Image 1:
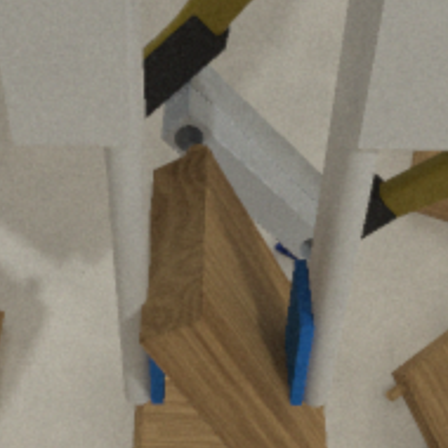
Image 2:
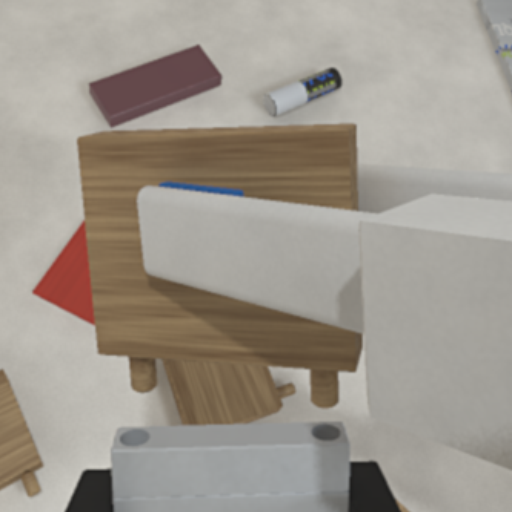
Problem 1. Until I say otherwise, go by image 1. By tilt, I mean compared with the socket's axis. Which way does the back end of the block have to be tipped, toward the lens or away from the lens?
Toward the lens
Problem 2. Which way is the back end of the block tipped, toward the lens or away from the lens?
Away from the lens
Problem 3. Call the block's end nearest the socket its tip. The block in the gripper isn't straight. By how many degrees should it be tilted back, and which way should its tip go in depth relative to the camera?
3.4°, tip away from the camera
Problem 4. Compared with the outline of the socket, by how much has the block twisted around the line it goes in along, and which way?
Clockwise, 17.5°.
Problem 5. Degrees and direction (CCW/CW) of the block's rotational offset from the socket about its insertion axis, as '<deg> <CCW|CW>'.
17.5 CW
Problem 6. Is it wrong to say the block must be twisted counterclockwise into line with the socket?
No
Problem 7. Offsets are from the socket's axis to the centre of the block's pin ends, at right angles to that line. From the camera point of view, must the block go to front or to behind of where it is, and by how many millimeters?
To front, 1.9 mm
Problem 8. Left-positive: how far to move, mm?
-2.4 mm
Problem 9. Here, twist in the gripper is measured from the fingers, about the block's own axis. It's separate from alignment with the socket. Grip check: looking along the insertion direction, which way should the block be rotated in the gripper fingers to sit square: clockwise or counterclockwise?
Clockwise
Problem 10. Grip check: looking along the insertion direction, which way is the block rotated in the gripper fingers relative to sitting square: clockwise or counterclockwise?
Counterclockwise
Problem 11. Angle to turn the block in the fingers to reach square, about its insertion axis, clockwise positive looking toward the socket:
+29.0°
